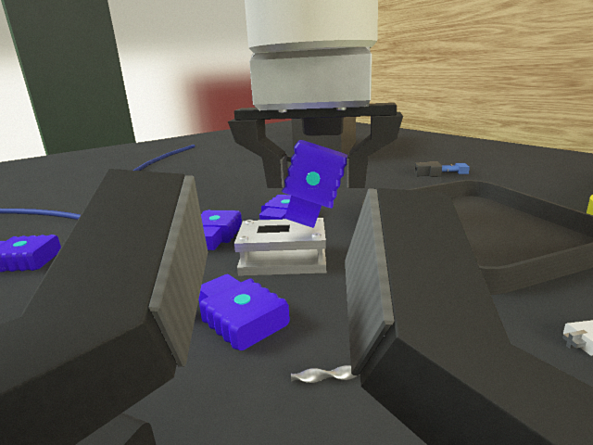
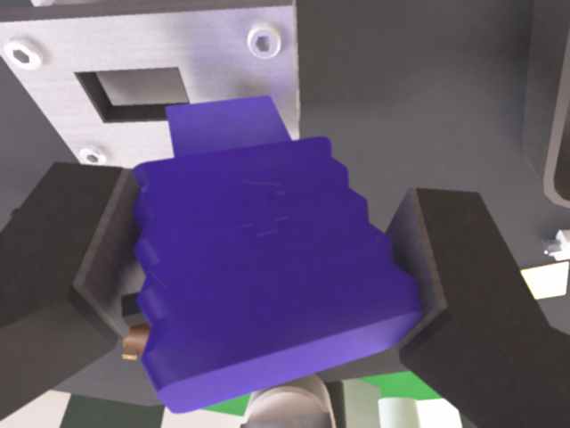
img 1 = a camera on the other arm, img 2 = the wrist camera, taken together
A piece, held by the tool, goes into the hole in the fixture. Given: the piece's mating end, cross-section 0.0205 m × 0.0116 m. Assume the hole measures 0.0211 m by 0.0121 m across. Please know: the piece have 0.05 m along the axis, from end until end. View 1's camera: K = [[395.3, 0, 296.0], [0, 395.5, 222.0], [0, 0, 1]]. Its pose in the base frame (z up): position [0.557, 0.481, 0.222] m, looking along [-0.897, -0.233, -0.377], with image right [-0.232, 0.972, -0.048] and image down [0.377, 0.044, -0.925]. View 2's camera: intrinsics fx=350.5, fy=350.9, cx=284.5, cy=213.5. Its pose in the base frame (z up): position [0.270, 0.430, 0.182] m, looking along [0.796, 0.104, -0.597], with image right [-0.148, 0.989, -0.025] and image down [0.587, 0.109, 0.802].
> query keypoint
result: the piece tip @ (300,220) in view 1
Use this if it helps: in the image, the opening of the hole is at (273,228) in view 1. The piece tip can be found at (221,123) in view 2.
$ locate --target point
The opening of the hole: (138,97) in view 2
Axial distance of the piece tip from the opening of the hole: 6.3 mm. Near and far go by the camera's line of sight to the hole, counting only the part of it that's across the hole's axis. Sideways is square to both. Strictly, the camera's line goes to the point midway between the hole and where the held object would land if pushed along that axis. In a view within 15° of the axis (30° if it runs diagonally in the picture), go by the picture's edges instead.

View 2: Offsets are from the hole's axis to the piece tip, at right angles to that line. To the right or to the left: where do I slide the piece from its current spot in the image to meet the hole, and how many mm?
To the left, 17.4 mm
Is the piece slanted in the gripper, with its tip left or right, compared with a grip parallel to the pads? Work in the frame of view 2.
Left
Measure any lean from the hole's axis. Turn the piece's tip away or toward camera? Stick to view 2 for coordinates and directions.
toward
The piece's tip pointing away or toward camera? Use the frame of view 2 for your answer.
away
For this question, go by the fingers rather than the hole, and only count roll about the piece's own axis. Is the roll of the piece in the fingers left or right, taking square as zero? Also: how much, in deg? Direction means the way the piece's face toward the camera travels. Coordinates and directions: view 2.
Left, 1°
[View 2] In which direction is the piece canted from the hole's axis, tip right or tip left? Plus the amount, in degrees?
Left, 16°
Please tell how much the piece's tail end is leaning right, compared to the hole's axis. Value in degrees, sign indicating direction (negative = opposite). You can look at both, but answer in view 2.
+16
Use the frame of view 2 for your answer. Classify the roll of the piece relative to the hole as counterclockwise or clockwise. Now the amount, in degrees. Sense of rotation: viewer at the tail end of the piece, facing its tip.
Clockwise, 8°
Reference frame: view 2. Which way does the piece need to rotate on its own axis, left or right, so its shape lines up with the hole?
Left
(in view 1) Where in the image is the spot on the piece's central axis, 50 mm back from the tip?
(322,149)
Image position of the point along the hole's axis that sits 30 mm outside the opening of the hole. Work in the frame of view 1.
(270,186)
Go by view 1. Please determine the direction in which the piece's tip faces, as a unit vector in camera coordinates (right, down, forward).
[-0.28, 0.89, 0.35]
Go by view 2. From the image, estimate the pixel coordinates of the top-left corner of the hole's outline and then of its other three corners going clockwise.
(76,74), (176,69), (193,118), (104,121)
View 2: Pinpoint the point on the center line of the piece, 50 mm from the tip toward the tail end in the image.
(297,361)
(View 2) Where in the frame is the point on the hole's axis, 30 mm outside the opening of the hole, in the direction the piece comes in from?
(88,206)
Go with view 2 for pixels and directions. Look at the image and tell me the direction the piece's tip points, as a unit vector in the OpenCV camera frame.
[-0.30, -0.74, 0.60]
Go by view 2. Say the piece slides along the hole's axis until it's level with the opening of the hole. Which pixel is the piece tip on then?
(224,105)
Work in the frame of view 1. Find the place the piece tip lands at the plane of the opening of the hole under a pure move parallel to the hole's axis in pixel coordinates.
(300,229)
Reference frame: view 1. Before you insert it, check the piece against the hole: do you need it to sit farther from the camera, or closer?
Farther
